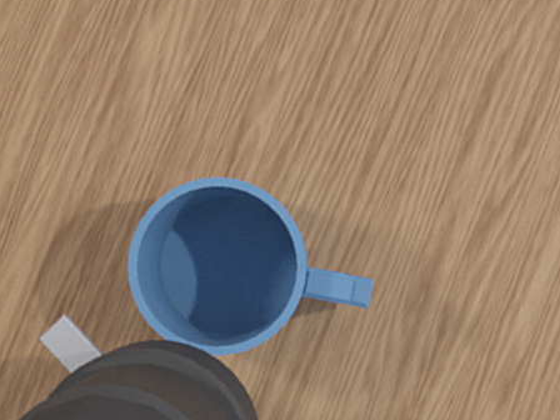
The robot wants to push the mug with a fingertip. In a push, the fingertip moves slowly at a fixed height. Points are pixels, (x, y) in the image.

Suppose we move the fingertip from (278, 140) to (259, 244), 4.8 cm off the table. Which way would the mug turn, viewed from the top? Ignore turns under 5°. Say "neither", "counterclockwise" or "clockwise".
clockwise
